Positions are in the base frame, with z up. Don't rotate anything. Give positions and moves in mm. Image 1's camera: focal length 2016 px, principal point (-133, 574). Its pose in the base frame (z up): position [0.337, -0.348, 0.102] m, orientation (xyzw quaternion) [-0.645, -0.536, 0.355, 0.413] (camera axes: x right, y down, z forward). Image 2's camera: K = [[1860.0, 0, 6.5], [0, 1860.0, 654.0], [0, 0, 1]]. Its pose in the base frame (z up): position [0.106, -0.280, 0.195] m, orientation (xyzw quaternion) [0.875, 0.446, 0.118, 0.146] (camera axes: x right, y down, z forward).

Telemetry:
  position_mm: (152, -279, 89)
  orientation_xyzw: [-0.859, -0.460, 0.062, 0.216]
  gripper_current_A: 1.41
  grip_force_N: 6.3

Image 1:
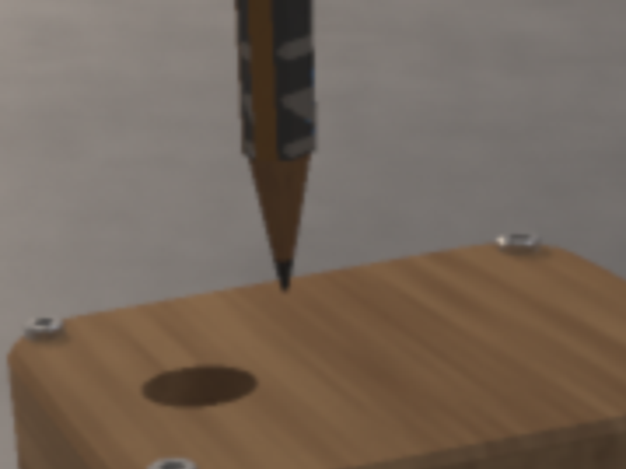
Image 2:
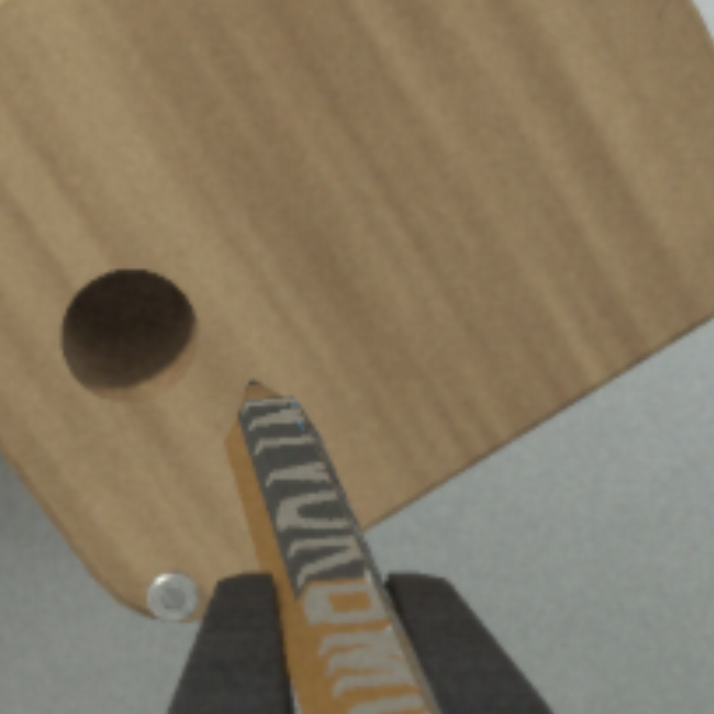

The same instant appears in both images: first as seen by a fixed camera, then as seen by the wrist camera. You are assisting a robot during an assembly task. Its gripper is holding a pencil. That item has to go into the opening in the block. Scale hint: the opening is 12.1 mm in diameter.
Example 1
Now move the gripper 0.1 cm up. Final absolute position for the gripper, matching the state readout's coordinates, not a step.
(152, -279, 90)
